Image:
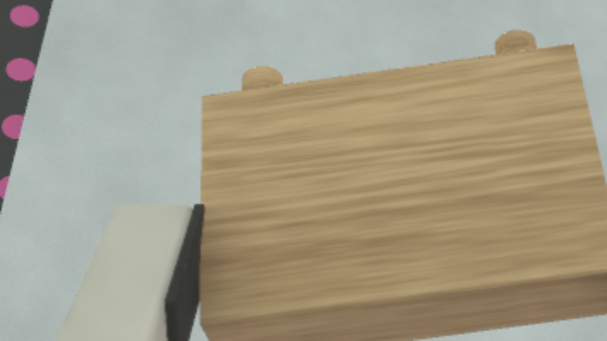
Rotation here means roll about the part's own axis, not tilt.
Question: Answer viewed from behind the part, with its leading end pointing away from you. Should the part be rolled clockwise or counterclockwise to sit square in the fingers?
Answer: Clockwise
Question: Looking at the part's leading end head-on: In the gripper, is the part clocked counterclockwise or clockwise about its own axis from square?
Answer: Clockwise
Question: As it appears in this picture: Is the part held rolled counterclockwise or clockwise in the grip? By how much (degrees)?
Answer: Counterclockwise, 7.0°
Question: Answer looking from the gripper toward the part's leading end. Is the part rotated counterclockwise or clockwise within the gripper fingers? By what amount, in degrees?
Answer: Counterclockwise, 7.0°
